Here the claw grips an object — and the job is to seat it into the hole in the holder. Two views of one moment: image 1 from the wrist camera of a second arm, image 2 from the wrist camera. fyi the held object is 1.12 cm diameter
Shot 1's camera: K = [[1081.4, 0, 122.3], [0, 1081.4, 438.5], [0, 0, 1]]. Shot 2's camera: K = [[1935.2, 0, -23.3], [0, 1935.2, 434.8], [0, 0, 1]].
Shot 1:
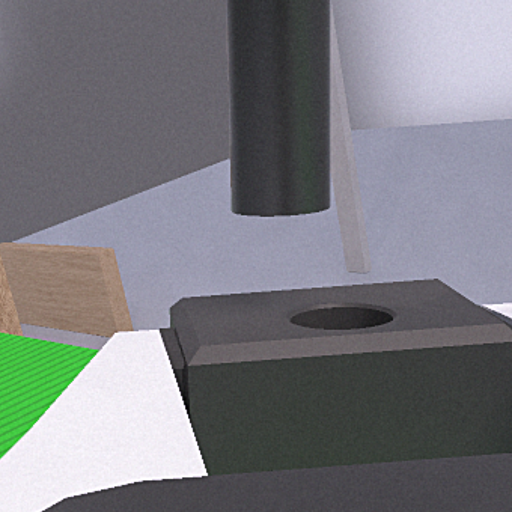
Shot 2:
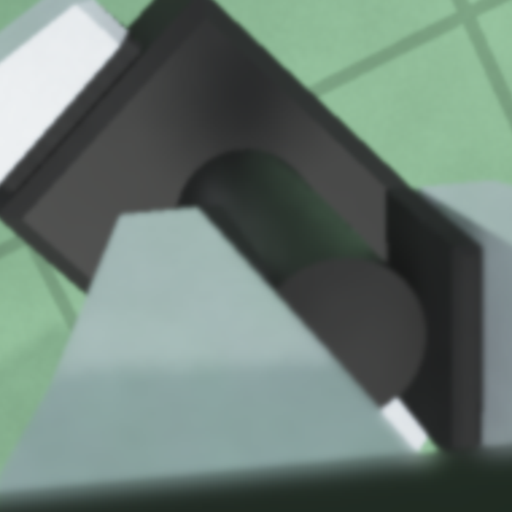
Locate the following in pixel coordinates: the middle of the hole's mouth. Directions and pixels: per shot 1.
(341, 315)
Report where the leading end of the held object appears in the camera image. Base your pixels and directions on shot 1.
(280, 208)
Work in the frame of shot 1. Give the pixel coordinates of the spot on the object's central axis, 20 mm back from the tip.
(278, 22)
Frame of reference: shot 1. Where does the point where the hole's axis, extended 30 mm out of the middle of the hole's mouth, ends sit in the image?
(341, 34)
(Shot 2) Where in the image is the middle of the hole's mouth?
(224, 273)
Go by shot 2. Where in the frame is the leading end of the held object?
(243, 216)
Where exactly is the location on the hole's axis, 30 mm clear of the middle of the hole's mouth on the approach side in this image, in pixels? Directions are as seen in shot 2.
(288, 377)
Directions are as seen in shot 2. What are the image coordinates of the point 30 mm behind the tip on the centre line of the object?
(322, 318)
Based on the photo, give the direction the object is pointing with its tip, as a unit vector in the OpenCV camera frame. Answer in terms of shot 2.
[-0.05, -0.34, 0.94]
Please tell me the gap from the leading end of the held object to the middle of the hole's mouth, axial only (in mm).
12 mm
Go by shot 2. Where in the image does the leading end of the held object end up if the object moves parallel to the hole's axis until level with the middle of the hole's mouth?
(220, 185)
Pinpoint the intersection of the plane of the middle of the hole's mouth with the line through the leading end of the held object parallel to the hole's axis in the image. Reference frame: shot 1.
(282, 308)
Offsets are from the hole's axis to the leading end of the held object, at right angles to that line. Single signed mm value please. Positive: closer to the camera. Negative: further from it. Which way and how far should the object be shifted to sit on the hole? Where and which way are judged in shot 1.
4
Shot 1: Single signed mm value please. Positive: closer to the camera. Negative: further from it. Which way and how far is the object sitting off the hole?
-4
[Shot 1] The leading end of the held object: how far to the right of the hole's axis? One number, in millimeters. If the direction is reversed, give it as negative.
-7
